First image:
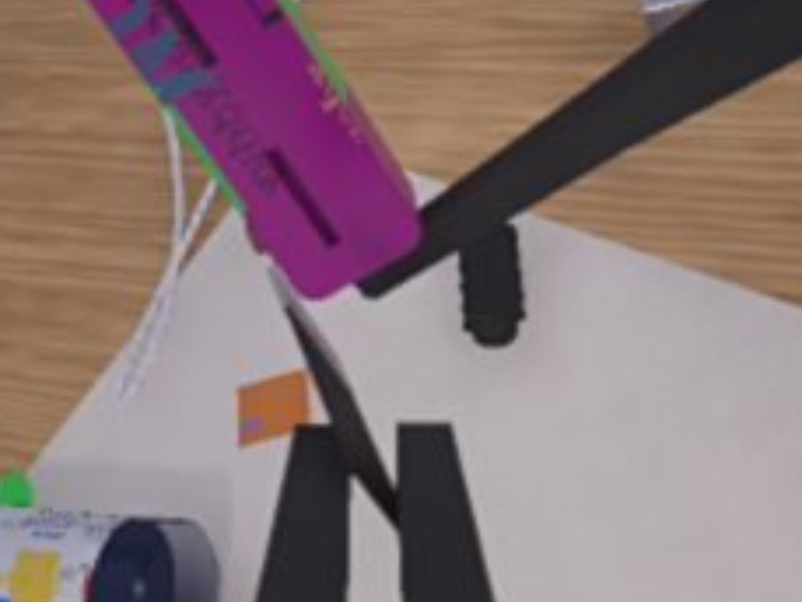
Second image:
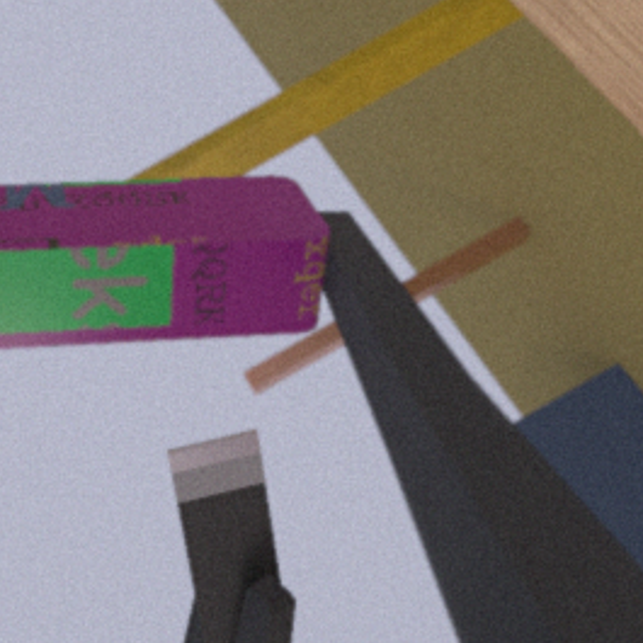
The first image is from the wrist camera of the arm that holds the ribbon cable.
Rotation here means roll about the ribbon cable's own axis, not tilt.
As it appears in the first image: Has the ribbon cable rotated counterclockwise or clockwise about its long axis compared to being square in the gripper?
Counterclockwise
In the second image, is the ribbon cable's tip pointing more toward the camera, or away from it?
Toward
